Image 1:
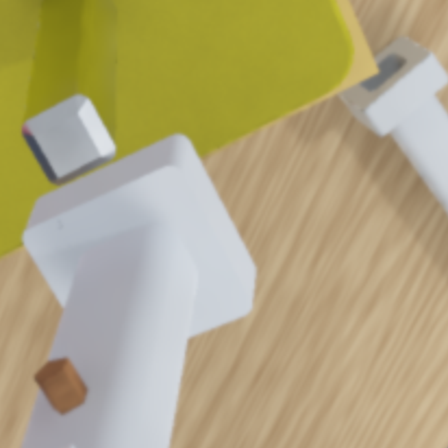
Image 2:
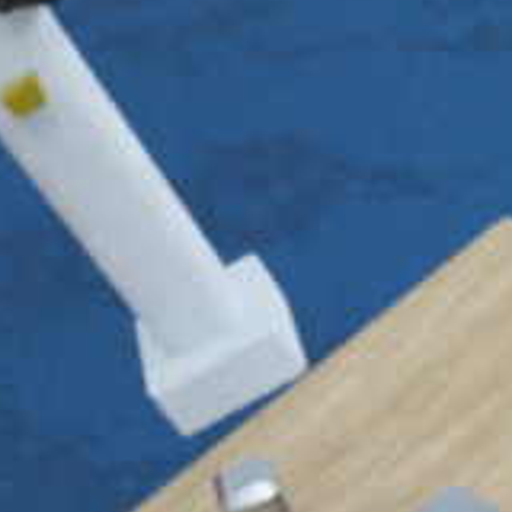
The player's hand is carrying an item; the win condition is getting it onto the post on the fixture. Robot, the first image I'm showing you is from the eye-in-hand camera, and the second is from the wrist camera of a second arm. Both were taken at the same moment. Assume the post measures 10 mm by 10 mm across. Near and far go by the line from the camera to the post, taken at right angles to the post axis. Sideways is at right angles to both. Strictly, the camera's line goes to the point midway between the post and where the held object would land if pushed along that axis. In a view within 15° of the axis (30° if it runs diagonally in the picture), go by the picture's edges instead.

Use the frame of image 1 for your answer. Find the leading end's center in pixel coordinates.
x=145, y=237
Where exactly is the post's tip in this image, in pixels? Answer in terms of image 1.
x=68, y=146
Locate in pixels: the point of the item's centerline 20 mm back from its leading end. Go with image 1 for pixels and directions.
x=123, y=327
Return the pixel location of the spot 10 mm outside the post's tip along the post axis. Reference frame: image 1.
x=65, y=177
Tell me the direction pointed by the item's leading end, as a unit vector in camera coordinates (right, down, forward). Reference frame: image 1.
[0.19, -0.62, 0.76]
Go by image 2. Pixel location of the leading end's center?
x=234, y=365
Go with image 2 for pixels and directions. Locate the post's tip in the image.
x=241, y=476
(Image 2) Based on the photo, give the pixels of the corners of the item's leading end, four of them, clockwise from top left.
x=166, y=359, x=283, y=294, x=309, y=371, x=183, y=440
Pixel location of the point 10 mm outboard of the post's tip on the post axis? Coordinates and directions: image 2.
x=216, y=432
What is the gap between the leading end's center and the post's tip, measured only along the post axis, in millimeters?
24
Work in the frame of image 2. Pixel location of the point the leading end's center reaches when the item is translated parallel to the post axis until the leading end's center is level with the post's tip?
x=295, y=480
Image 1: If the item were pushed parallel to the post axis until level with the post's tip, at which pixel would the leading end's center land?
x=143, y=155
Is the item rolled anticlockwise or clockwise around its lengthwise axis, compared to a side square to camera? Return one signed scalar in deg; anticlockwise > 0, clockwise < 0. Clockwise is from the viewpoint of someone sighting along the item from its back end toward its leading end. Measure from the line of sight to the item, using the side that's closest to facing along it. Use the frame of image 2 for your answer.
-12
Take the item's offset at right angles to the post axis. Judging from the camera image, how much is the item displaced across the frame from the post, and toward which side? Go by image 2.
7 mm toward the right
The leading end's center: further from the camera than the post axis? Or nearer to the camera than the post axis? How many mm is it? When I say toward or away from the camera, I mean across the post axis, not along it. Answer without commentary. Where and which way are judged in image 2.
7 mm nearer
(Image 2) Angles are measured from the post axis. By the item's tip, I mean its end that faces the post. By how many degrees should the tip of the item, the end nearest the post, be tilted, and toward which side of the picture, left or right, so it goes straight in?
7° to the left
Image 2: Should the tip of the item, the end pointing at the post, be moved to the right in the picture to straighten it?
No
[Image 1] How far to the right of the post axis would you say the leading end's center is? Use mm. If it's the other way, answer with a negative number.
10
